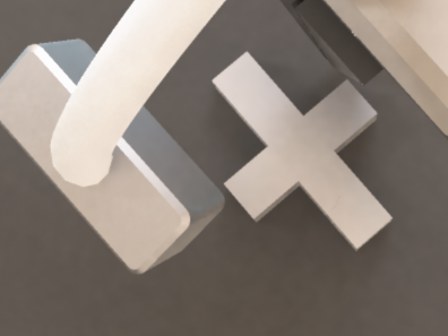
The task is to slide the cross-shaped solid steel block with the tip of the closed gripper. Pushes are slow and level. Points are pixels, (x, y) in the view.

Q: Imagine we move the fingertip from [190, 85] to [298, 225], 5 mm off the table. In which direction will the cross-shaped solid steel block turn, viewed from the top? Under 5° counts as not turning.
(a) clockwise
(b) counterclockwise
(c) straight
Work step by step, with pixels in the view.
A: In the view, it goes mostly down.
The center of mass is at [301, 151].
The push's line passes left of the center of mass.
Pushing down, left of the center of mass, turns it counterclockwise.
Answer: b
